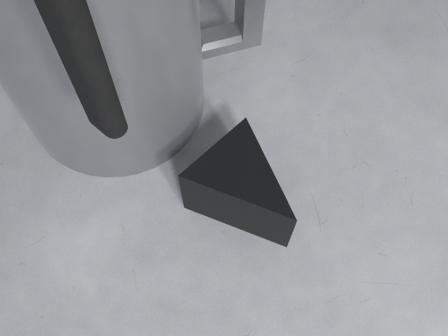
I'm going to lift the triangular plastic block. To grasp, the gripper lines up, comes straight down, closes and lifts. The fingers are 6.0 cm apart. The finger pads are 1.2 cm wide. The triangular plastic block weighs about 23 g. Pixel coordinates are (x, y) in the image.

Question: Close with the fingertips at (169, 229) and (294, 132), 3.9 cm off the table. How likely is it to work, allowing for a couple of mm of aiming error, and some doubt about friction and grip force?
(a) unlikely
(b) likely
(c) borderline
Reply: a
